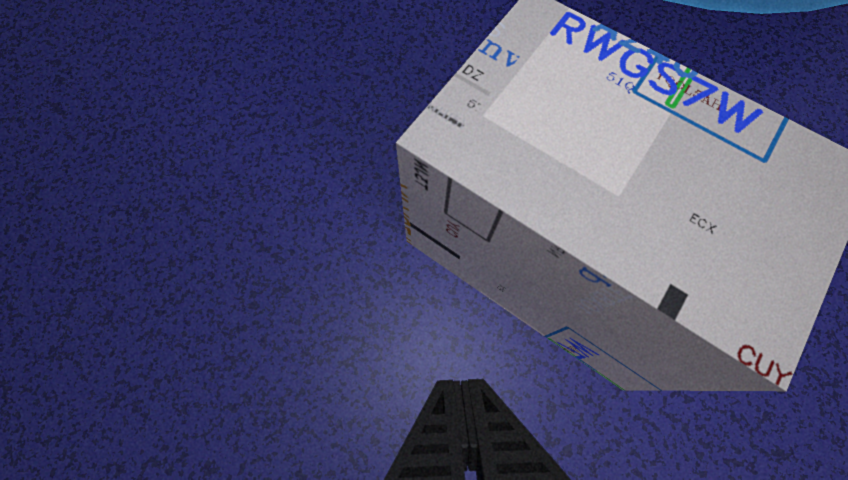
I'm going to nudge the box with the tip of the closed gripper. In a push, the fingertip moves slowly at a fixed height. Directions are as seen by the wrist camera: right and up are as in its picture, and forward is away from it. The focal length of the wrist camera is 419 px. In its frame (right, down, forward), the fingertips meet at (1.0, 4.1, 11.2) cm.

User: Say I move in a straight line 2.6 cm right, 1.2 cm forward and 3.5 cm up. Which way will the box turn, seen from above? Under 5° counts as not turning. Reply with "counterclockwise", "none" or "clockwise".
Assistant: none

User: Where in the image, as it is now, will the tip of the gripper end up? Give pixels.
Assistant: (545, 260)

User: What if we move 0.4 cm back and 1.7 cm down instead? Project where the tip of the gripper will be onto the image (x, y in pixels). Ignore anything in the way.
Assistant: (461, 464)
